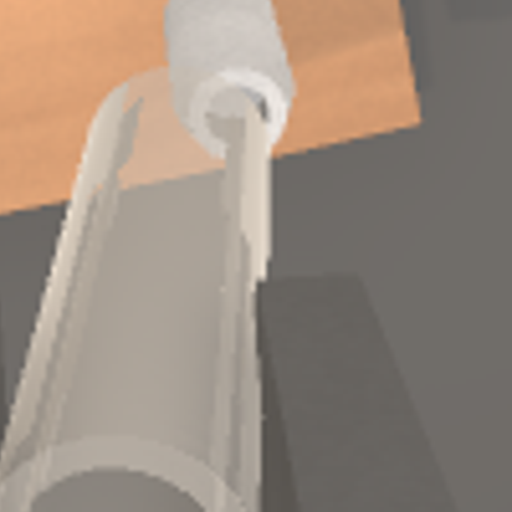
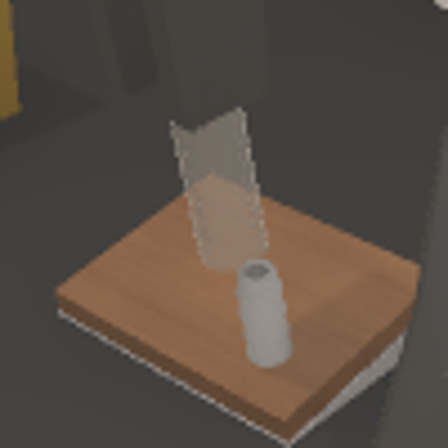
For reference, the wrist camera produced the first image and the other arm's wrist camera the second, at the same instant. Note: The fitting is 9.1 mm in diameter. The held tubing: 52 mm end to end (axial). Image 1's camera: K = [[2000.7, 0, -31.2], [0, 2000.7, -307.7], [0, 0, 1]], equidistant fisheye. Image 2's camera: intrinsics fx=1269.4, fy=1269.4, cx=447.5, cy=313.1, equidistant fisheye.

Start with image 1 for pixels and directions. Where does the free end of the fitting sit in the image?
[237, 115]

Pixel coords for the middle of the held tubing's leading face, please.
[178, 150]

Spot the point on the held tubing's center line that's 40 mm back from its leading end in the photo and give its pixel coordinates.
[137, 427]

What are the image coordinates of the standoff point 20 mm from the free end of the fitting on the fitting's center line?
[261, 231]

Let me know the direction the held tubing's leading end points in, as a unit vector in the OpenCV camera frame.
[0.15, -0.14, 0.98]

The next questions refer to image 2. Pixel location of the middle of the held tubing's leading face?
[234, 252]

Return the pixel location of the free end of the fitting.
[256, 271]

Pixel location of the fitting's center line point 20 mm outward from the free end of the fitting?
[242, 185]

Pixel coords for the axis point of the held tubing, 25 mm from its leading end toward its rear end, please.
[210, 136]

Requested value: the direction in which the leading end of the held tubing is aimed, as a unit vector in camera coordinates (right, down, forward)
[0.08, 0.79, 0.61]

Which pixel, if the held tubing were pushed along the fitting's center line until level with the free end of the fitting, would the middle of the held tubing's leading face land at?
[236, 264]

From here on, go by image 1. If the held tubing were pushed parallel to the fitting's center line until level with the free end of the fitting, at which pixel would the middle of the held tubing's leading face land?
[176, 135]

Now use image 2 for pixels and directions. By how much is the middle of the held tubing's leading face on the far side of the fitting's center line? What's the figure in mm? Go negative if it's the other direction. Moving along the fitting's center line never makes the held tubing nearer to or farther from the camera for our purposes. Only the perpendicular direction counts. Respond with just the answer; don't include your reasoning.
3

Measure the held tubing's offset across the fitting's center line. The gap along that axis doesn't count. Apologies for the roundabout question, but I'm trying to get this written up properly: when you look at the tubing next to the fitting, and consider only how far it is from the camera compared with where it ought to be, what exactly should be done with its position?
Move it closer to the camera

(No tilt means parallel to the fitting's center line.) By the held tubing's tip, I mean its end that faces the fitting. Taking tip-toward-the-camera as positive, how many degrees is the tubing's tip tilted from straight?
5 degrees

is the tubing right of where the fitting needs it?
no

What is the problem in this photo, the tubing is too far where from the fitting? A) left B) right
A

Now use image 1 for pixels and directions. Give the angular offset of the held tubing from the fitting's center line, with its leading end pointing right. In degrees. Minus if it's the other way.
5

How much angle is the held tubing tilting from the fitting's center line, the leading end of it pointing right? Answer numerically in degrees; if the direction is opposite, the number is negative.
5
